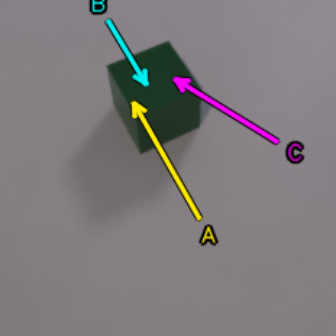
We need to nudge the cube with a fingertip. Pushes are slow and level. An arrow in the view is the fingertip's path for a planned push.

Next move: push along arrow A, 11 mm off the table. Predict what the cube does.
It slides, and turns clockwise by about 50° (seen from above).
